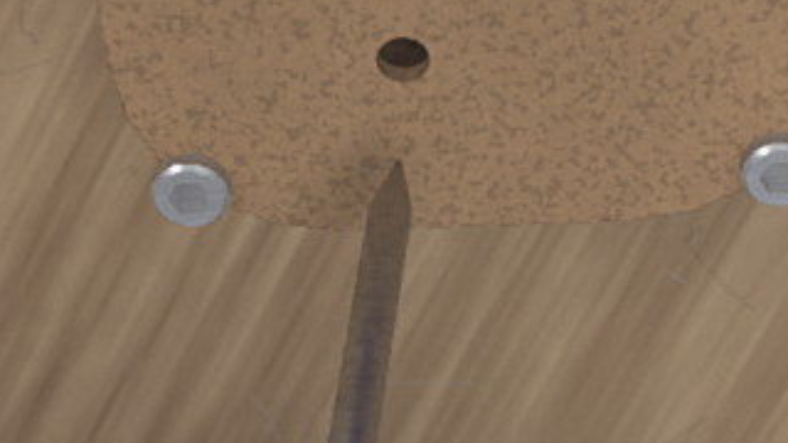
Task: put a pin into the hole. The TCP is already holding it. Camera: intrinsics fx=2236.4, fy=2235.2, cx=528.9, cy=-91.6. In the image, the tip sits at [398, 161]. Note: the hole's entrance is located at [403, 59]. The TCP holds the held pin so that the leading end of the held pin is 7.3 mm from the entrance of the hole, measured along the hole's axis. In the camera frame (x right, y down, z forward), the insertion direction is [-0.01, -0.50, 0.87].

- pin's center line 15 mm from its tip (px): [372, 318]
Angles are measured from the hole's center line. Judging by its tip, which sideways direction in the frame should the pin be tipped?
Left
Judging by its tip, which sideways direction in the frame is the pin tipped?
Right
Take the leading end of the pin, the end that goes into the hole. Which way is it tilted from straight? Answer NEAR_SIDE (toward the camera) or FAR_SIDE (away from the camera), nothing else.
NEAR_SIDE
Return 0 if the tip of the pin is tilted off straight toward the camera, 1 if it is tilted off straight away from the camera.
0
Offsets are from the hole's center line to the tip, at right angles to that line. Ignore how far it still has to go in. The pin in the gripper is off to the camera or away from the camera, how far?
Away from the camera, 4 mm.
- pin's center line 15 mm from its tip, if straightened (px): [390, 290]
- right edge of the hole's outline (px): [430, 61]
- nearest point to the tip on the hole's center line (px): [399, 115]
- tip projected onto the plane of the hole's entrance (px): [402, 105]
